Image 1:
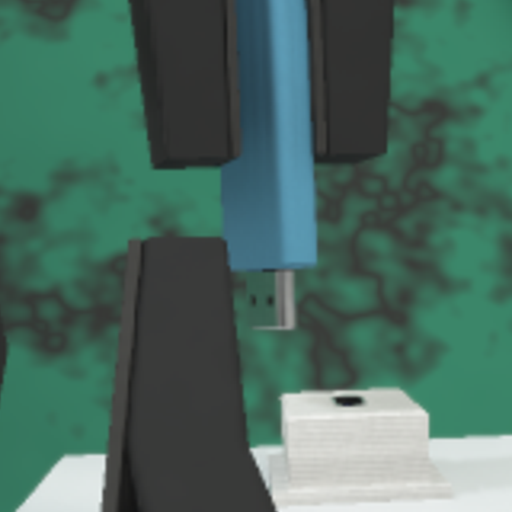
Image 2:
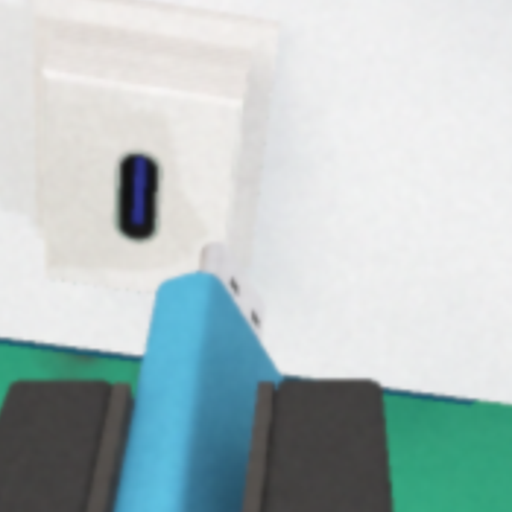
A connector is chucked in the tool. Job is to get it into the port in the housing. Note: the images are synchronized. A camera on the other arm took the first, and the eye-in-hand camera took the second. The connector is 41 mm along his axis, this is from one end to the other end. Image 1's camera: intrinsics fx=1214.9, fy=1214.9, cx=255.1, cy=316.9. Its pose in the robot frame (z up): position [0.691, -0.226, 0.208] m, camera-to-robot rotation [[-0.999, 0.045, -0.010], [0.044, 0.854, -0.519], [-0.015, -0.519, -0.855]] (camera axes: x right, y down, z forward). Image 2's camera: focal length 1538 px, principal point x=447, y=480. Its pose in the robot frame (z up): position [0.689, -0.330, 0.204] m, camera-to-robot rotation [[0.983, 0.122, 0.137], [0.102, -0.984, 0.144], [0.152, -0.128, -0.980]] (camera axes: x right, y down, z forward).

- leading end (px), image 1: x=272, y=329
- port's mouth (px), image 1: x=348, y=401
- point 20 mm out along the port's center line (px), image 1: x=341, y=231
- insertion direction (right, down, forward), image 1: [0.04, 1.00, 0.06]
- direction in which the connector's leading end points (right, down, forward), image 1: [0.04, 1.00, 0.04]
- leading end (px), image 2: x=234, y=278
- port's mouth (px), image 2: x=137, y=197
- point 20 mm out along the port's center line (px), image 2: x=101, y=363
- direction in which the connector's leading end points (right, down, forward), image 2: [0.00, -0.75, 0.66]
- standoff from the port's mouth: 8.9 mm
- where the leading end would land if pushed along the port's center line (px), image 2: x=244, y=208
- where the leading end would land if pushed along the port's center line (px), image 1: x=275, y=405
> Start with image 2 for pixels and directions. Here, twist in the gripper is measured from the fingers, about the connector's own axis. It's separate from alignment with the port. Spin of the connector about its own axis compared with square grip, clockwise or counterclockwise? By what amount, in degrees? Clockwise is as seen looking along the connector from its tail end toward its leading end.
counterclockwise, 19.9°
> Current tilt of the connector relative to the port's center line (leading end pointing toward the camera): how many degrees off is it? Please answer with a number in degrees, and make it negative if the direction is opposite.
0.9
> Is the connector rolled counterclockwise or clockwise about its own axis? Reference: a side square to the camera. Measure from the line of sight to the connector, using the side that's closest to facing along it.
counterclockwise
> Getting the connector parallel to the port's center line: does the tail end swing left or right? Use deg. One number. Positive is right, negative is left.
0.1
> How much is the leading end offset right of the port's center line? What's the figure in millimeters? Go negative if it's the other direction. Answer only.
8.6
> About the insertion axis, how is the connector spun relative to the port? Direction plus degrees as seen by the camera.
CCW 30.9°
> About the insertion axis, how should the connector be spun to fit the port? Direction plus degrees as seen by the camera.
CW 30.9°
